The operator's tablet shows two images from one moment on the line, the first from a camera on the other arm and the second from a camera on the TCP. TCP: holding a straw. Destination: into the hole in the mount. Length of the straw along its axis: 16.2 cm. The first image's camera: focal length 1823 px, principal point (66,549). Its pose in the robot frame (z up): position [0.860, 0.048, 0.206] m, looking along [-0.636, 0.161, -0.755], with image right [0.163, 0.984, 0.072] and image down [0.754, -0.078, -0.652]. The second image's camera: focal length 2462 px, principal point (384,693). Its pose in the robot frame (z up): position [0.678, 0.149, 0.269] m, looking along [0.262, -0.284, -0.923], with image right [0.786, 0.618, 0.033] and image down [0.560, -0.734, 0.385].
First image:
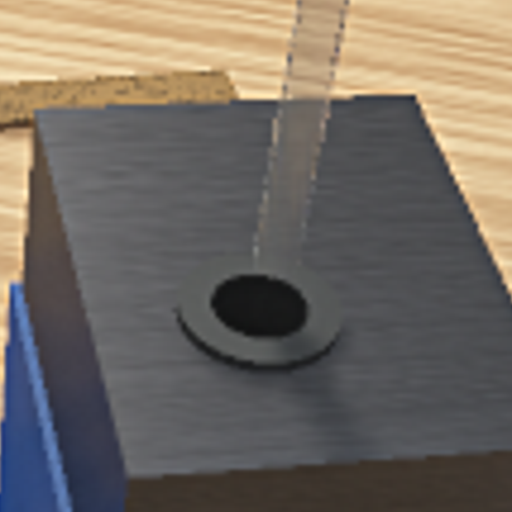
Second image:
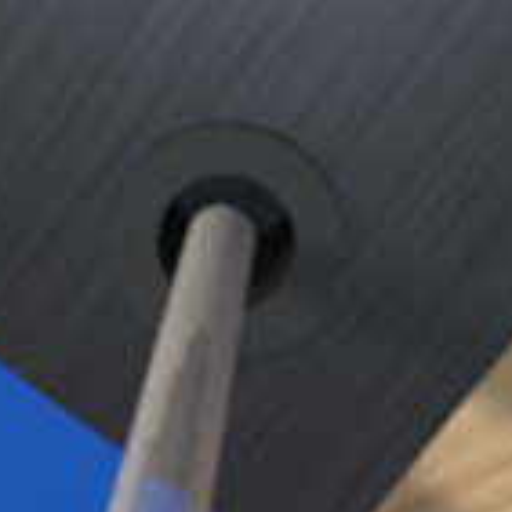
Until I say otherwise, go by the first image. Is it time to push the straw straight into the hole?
Yes. It's lined up and straight, so slide it straight in.
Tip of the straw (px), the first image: (275,263)
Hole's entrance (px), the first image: (259,306)
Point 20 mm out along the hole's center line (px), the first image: (286,173)
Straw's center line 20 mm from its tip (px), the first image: (300,124)
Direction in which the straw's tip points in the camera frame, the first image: [-0.06, 0.66, 0.75]
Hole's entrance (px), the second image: (226,244)
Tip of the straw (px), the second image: (221,238)
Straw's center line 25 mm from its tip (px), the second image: (205,310)
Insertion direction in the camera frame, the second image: [-0.03, -0.38, 0.92]
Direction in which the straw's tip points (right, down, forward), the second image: [-0.01, -0.38, 0.92]
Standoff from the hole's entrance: 6 mm
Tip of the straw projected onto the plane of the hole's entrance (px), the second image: (223,223)
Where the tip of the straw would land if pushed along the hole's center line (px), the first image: (267,298)
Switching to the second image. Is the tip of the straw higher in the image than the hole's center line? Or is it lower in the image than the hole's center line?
Higher
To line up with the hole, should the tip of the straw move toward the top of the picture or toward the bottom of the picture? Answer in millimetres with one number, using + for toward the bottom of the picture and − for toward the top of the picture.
2
